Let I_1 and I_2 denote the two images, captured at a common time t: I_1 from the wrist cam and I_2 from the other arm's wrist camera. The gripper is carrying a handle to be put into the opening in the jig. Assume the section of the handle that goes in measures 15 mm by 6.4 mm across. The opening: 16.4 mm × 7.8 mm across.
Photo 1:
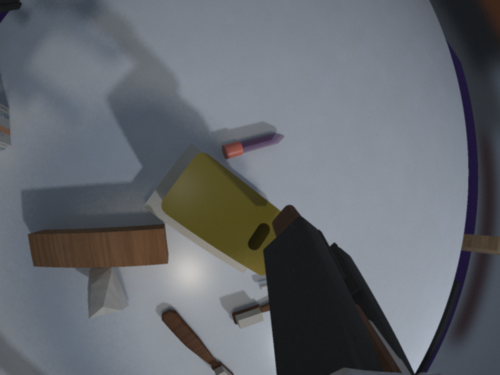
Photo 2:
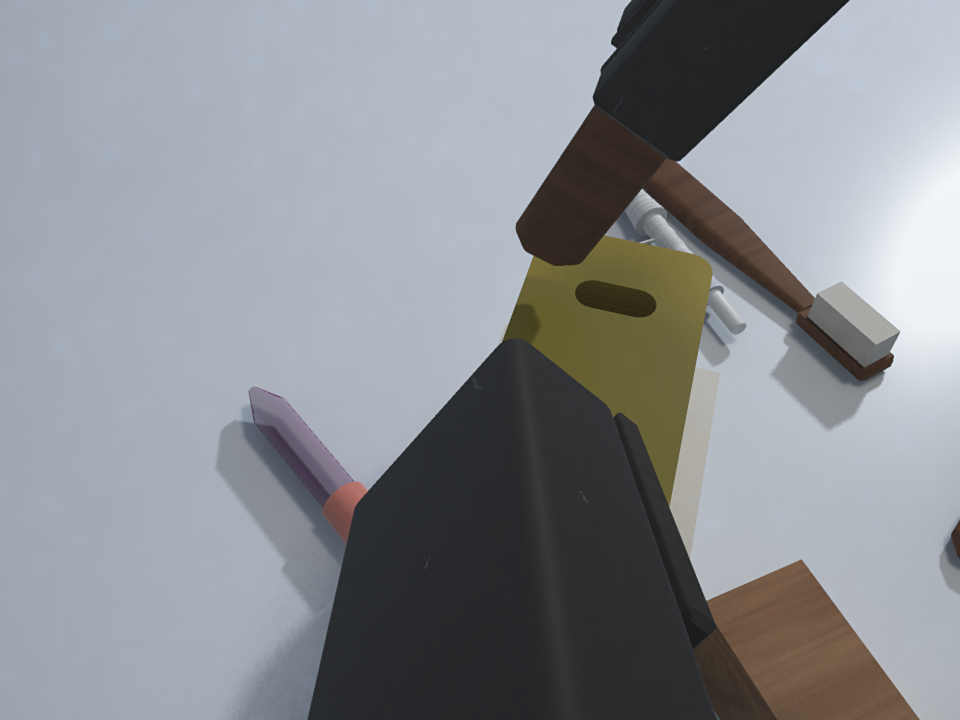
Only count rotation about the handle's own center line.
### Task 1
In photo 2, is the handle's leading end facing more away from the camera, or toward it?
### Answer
Away
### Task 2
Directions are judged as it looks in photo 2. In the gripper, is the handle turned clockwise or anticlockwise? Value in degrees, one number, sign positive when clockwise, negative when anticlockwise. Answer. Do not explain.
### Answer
-0.8
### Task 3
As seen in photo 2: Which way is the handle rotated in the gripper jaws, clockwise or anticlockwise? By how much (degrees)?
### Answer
0.8° anticlockwise
